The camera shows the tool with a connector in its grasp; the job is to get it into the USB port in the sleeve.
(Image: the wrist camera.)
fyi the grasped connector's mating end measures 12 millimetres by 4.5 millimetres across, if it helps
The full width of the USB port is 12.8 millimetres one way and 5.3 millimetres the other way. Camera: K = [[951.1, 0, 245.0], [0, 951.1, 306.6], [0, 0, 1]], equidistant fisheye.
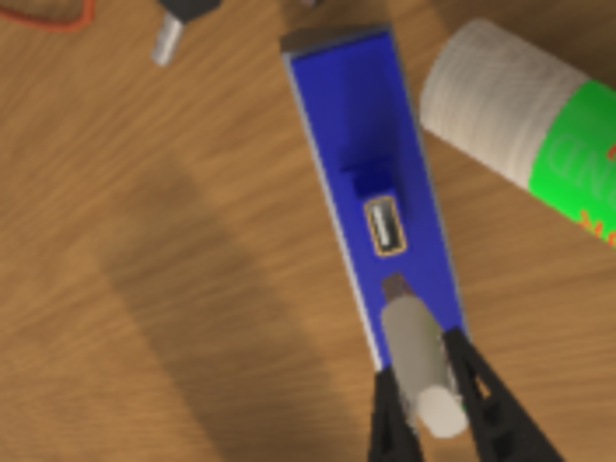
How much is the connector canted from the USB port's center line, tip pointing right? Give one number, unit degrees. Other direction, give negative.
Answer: -1
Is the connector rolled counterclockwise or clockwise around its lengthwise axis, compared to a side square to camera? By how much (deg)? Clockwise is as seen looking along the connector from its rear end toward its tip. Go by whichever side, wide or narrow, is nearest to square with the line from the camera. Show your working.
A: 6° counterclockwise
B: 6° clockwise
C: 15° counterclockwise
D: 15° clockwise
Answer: Across its tip, its midline runs from x=394, y=299 to x=412, y=289
Square to the camera, that would run from x=393, y=297 to x=413, y=291
So it's rolled about 15° counterclockwise
Answer: C
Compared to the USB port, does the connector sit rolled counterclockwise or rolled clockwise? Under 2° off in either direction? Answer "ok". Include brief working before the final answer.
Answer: Across its tip, its midline runs from x=394, y=299 to x=412, y=289
Matched to the USB port, that would run from x=392, y=297 to x=413, y=291
So it's rolled about 18° counterclockwise
Answer: Counterclockwise
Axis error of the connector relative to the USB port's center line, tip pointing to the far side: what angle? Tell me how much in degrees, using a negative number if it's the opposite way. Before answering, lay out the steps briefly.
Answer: Tip at x=403, y=294
30 mm back along its center line: x=431, y=383
If it were straight, that would be at x=426, y=371
The difference has a component of 13.6 px to the far side
At about 4.54 px/mm, that's 13.6 / 4.54 = 3.0 mm
Its rear end leans asin(3.0 / 30) = 6° that way, so its tip points to the near side
Answer: -6
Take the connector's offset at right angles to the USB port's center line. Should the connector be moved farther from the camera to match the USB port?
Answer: No
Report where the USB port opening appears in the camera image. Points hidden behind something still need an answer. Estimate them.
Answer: x=385, y=226
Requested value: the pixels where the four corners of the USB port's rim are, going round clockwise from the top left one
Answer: x=366, y=204, x=389, y=198, x=402, y=247, x=380, y=254
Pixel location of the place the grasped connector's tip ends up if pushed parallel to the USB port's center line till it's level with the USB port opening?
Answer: x=389, y=250
